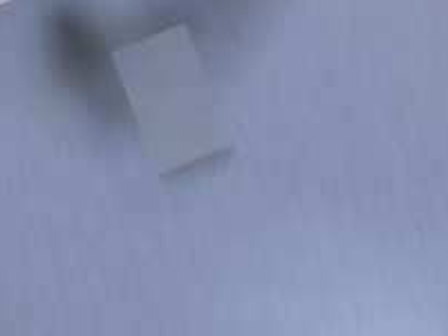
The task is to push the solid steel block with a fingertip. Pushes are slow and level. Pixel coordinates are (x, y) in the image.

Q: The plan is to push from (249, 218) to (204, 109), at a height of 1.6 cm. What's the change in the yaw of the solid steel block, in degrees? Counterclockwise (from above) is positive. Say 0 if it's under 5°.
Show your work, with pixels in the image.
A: In the image, it goes mostly up.
The center of mass is at (173, 102).
The push's line passes right of the center of mass.
Pushing up, right of the center of mass, turns it counterclockwise.
Answer: 14
